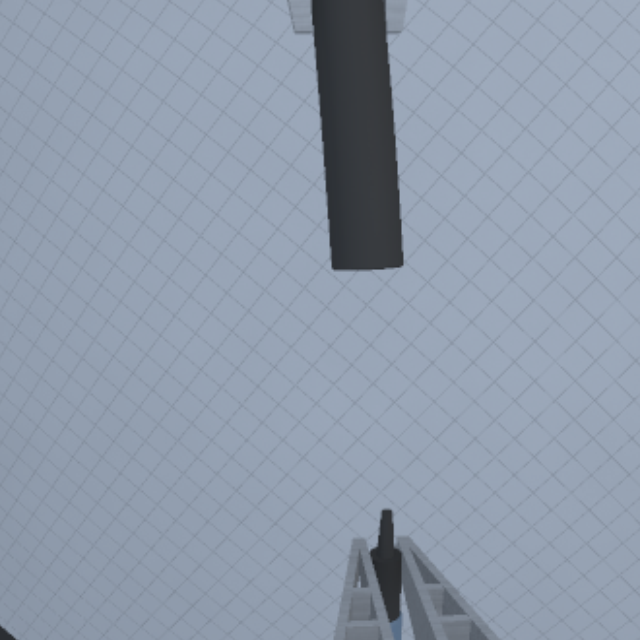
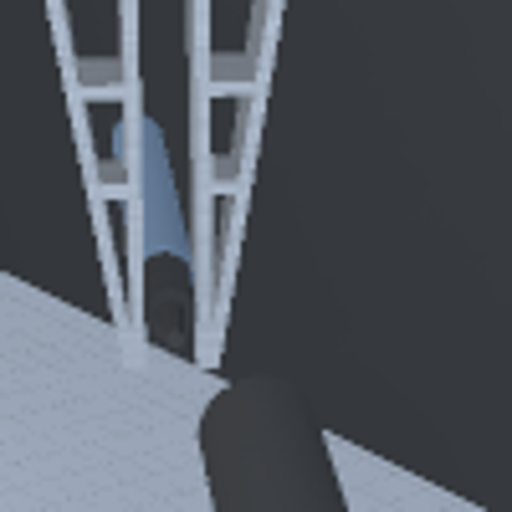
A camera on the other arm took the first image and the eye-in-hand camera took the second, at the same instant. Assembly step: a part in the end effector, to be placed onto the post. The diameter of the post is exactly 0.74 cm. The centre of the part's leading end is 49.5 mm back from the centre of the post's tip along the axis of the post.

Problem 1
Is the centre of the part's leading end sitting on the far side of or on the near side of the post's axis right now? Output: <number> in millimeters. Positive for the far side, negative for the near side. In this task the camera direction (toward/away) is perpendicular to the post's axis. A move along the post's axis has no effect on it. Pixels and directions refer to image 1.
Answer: -8
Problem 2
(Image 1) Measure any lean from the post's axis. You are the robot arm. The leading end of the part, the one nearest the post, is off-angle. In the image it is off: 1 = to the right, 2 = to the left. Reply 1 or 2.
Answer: 1
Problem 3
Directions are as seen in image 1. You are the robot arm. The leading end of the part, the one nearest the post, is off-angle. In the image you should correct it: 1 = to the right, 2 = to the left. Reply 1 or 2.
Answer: 2
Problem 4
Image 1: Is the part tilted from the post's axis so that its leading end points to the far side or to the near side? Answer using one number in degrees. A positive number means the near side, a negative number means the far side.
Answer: 7
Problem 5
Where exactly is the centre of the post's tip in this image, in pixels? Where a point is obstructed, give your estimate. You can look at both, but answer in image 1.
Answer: [387, 511]
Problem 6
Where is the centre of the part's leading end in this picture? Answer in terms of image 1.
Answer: [367, 267]
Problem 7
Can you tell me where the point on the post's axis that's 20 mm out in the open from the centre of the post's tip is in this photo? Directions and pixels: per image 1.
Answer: [389, 417]
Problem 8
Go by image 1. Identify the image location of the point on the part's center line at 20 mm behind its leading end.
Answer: [359, 146]
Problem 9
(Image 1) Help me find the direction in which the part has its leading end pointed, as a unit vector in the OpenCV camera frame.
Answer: [0.08, 0.96, 0.28]
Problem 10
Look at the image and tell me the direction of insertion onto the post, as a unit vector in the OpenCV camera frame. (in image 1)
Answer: [0.04, 0.91, 0.41]
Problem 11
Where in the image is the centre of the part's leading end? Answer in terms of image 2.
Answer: [257, 428]
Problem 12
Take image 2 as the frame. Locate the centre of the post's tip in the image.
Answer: [175, 339]
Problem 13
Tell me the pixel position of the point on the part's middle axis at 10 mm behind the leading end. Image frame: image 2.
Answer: [272, 481]
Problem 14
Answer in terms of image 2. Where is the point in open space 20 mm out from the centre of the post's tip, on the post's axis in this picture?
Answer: [186, 398]
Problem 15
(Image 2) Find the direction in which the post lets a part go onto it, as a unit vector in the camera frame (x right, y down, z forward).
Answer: [-0.03, -0.34, 0.94]
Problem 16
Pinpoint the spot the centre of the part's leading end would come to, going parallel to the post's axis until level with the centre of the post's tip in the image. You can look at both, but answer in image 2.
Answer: [216, 276]
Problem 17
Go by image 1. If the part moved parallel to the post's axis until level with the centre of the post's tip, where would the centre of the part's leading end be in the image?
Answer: [365, 532]
